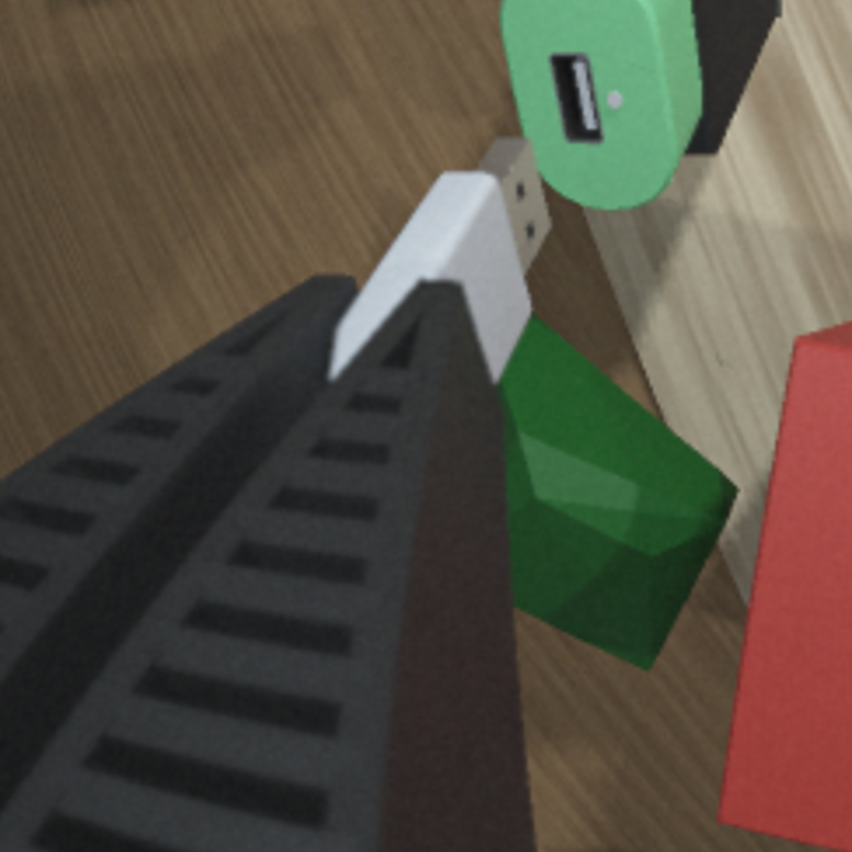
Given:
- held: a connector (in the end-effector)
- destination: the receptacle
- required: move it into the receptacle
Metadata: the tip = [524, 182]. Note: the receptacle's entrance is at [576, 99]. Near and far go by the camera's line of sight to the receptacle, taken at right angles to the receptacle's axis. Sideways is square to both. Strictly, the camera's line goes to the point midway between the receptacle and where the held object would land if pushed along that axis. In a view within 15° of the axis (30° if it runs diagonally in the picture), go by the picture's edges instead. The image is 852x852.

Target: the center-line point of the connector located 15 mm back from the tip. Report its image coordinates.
[477, 260]
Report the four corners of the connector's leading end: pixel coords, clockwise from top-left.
[495, 137], [531, 137], [552, 226], [517, 225]
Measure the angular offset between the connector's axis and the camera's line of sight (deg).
39.7 deg
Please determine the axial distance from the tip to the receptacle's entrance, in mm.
19.5 mm
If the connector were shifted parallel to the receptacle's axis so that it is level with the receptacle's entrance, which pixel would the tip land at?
[576, 98]
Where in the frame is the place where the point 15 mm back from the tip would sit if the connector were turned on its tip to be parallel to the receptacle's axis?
[477, 260]
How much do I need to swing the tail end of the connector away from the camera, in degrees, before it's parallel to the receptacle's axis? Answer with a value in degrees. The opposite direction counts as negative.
0.2
